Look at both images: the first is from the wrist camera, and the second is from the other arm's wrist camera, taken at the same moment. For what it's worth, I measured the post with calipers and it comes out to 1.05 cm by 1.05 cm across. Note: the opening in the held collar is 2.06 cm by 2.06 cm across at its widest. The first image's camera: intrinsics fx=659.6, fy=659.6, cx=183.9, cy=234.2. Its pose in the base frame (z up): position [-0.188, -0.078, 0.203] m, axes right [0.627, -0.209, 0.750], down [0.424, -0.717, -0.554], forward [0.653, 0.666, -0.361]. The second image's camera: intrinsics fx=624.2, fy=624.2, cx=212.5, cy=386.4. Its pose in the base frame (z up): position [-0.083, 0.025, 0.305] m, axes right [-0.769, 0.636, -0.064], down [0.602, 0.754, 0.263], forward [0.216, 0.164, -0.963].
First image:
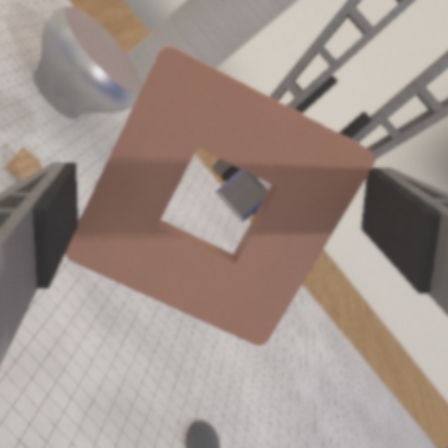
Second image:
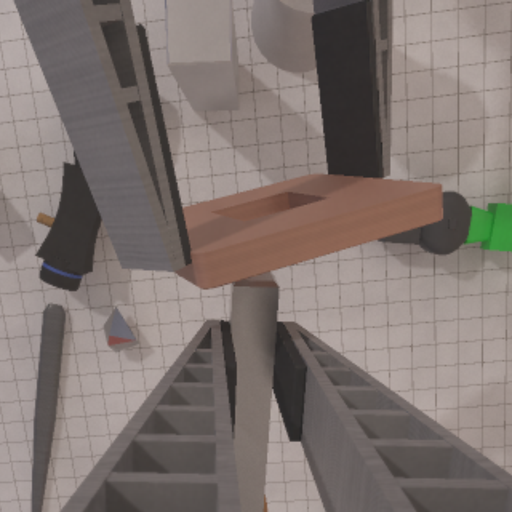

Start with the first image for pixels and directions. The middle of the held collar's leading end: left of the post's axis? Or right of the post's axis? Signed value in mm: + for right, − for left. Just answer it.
-6

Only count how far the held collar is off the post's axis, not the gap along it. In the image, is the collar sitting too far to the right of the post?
No

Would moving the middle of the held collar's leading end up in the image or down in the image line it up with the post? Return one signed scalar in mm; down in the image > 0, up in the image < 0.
0

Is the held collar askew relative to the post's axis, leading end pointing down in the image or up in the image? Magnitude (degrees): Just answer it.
8.3° up

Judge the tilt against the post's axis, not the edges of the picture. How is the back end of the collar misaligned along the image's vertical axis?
Tilted down

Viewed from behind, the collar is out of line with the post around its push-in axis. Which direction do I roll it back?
Clockwise

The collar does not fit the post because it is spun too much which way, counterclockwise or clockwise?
counterclockwise

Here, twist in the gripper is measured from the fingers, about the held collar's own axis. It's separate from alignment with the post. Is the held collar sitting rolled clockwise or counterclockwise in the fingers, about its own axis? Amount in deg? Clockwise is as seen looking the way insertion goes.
25.7° clockwise

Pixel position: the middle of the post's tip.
[243, 194]

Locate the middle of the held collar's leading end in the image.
[215, 199]

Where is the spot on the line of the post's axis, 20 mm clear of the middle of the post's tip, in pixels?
[238, 204]

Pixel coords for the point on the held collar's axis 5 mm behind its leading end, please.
[216, 205]

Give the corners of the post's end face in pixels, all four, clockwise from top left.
[220, 193], [245, 171], [266, 196], [242, 217]

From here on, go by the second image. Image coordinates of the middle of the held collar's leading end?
[272, 235]

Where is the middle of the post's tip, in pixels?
[254, 276]

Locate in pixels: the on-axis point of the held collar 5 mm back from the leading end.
[269, 213]

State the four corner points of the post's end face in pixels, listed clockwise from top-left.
[236, 271], [270, 272], [274, 281], [237, 280]

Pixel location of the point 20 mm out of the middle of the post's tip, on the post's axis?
[259, 185]

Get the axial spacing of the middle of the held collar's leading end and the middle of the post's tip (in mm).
8

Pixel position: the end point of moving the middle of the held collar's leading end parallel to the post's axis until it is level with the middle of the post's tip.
[269, 271]

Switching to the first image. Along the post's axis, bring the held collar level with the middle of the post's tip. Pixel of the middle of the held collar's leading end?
[218, 195]

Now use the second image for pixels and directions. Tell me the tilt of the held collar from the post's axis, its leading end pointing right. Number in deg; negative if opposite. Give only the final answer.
12.4

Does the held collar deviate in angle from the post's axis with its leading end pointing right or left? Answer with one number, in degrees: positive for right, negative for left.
12.4

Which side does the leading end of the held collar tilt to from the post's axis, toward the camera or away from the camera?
away

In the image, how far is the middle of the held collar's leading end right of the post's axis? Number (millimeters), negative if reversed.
3

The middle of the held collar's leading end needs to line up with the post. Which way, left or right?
left
